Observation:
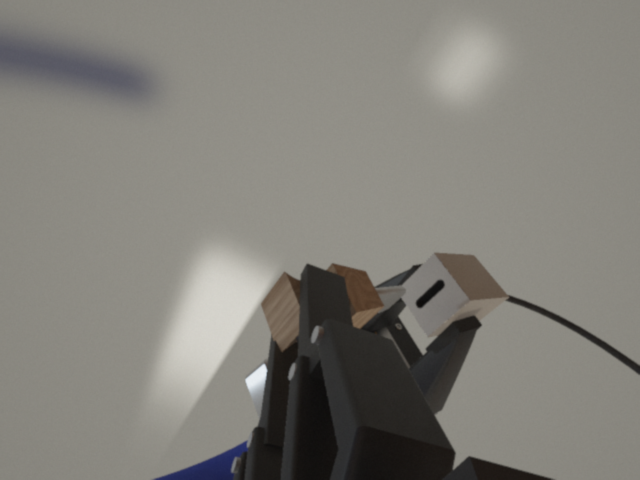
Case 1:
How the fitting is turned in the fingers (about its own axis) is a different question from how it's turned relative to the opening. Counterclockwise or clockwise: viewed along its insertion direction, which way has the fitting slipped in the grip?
It has slipped clockwise in the grip.

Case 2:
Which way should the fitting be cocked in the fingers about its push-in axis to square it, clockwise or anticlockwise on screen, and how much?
anticlockwise, 12.9°

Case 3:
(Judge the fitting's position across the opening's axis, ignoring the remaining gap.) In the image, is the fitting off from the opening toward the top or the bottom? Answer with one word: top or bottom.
bottom

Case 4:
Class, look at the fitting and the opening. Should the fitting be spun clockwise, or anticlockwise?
anticlockwise

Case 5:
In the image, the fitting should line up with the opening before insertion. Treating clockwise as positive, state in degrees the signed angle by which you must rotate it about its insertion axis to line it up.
-4.5°

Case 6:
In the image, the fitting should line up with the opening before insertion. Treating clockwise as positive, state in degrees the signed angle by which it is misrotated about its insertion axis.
+4.5°

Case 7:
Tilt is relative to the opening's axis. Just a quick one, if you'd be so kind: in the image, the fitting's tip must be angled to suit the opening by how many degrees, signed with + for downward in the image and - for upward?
+2.5°

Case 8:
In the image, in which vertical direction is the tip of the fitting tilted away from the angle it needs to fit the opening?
Up

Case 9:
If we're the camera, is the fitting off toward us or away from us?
away from us

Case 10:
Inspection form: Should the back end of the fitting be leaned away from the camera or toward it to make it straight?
The back end should be leaned 4.0° toward the camera.
